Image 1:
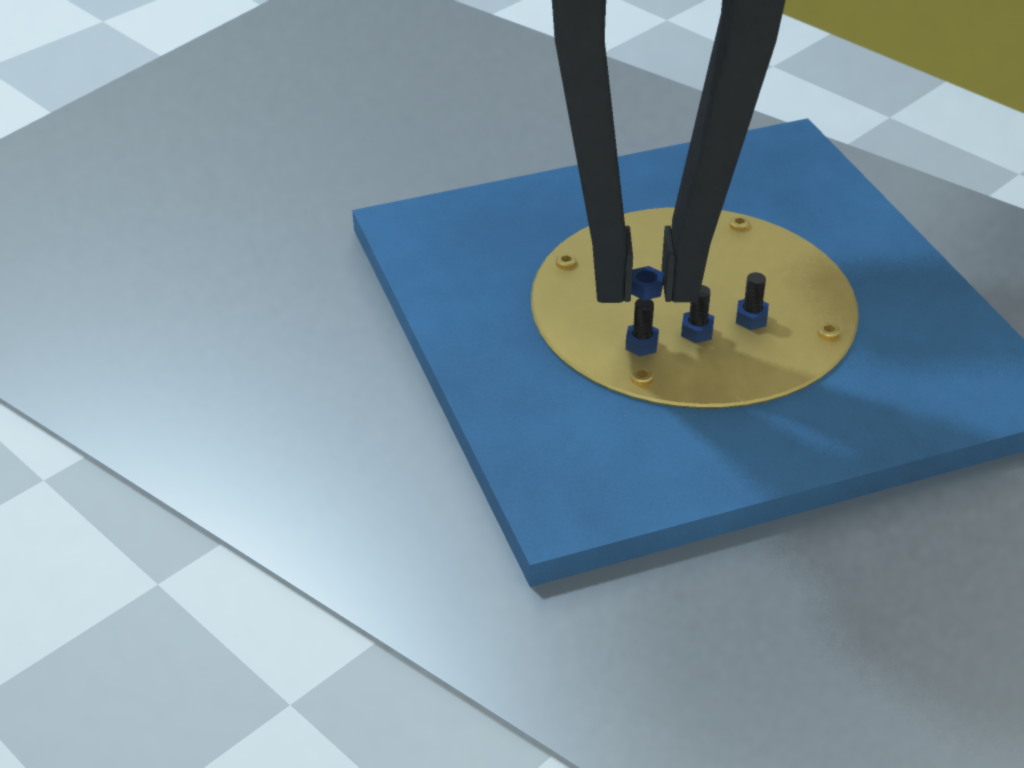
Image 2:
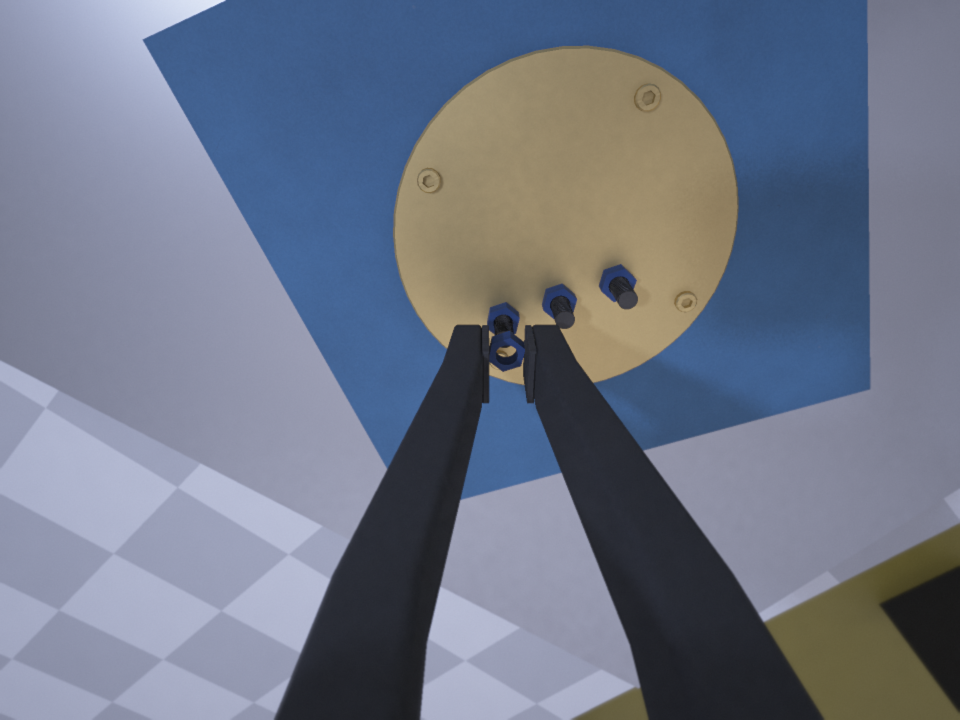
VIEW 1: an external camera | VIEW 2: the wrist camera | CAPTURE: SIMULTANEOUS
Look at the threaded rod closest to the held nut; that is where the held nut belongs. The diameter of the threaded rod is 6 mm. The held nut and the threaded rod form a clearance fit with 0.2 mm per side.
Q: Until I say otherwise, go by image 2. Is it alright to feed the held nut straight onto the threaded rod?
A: Yes. It's lined up and straight, so guide it straight on.
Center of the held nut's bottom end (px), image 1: (645, 290)
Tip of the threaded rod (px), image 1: (644, 303)
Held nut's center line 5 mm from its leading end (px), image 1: (646, 276)
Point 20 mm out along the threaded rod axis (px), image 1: (648, 249)
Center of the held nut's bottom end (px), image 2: (505, 347)
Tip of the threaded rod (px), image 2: (504, 339)
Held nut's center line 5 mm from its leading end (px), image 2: (506, 355)
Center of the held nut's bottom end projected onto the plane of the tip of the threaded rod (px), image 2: (505, 339)
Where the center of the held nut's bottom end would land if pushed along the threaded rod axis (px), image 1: (645, 303)
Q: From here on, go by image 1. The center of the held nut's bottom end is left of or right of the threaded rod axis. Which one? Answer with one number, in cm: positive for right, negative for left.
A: 0.02
